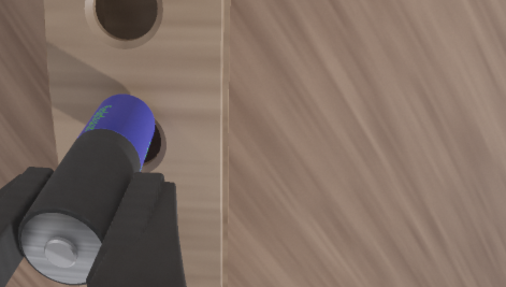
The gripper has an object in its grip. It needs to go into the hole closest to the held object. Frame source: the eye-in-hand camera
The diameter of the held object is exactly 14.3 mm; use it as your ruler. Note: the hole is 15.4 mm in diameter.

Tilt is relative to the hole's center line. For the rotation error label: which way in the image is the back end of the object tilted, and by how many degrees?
Right, 3°
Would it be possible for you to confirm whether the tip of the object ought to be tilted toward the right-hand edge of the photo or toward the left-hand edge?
It ought to be tilted toward the right-hand edge.
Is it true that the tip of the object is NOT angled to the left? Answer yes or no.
no
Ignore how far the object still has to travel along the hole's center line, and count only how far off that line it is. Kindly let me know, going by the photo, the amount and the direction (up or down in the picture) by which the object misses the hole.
Up, 6.3 mm
